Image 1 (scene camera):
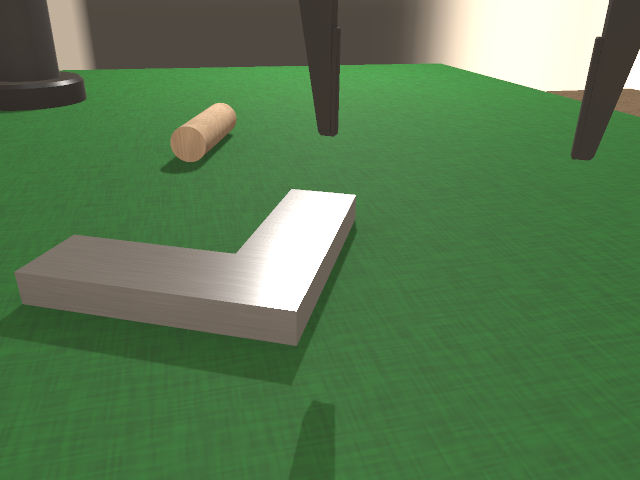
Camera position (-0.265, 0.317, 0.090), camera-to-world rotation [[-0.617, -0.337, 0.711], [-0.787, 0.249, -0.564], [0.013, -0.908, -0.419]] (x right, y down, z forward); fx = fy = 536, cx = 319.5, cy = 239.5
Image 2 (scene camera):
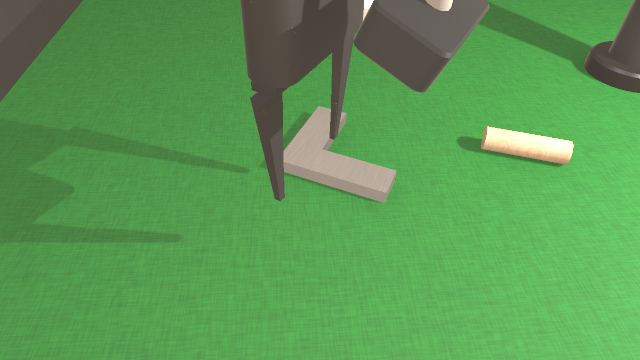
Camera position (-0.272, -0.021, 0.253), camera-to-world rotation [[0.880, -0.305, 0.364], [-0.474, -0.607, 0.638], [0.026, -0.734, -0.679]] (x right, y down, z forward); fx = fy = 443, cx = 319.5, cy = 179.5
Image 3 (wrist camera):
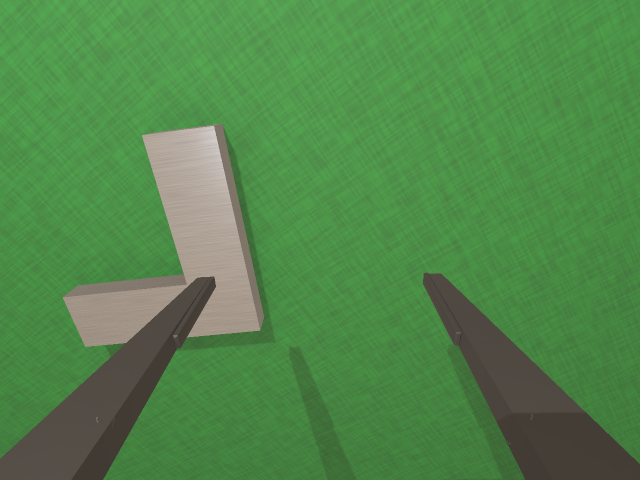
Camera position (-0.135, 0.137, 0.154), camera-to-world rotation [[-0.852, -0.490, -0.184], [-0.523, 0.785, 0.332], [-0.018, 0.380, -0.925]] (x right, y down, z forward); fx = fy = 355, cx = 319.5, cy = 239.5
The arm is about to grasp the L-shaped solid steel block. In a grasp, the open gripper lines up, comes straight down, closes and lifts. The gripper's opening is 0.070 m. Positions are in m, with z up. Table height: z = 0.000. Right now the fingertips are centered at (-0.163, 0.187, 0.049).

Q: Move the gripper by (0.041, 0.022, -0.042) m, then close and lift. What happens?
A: It's held firmly, and lifts cleanly.

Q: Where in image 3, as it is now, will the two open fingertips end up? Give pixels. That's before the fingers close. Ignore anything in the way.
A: (137, 229) and (293, 226)

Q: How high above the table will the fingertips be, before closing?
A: 0.007 m
